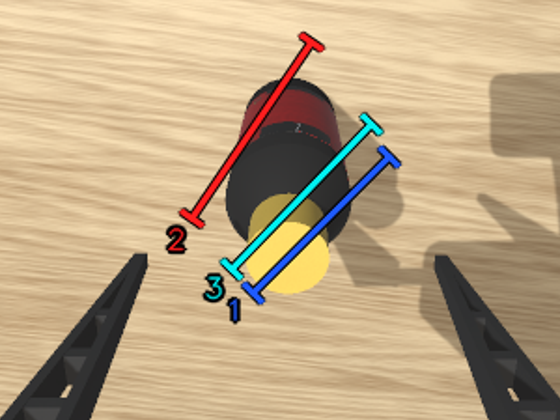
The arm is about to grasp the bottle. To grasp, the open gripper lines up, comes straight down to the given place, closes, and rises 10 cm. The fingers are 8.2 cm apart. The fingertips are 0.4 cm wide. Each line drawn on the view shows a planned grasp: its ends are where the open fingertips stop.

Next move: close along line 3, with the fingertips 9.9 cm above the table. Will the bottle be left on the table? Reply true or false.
false
